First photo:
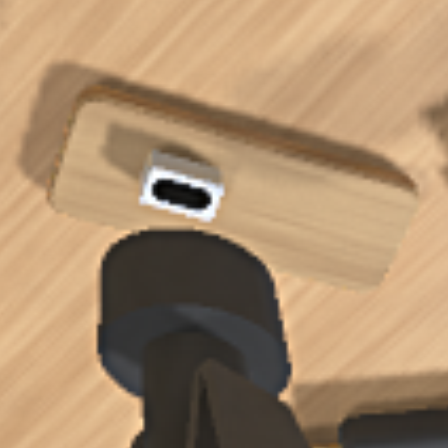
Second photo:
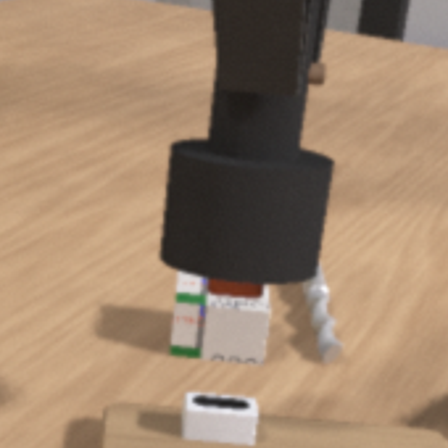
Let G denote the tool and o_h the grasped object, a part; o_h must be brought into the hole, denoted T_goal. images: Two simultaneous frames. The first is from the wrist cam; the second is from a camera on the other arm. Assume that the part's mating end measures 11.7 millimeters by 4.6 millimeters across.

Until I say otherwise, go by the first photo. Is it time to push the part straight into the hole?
Yes. It's lined up and straight, so slide it straight in.

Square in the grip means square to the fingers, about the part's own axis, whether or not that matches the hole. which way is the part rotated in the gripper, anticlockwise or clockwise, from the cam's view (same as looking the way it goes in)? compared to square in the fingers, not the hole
anticlockwise

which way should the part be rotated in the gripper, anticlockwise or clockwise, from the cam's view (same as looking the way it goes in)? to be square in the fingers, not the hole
clockwise

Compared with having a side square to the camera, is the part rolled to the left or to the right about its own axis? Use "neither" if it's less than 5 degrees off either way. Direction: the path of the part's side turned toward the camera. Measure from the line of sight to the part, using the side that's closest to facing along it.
Right

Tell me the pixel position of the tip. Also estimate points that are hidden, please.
(187, 263)

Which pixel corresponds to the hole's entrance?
(181, 194)

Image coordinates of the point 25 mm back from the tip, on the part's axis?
(194, 345)

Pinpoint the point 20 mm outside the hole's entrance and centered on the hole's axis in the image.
(186, 248)

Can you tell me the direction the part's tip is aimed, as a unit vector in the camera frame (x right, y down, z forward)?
[-0.07, -0.41, 0.91]

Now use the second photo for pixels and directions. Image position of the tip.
(234, 293)

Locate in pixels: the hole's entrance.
(220, 402)

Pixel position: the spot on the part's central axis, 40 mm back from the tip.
(259, 100)

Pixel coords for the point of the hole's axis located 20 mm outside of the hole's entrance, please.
(231, 316)

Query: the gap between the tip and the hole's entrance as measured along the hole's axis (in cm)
2.5 cm

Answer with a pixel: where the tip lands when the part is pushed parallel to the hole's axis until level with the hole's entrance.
(220, 402)

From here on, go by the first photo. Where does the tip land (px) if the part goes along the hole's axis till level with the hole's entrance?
(181, 195)
